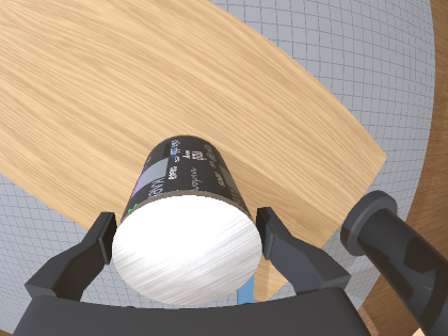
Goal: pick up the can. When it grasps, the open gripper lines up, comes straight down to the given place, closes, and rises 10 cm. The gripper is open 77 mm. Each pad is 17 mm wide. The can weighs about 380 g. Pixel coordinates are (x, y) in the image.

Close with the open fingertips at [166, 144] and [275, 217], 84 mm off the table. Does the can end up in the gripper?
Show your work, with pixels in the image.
Way in: clear.
The fingers overlap it by 26 mm from their tips.
They meet a corner or a slope.
That's too steep for friction to hold.
Answer: No.
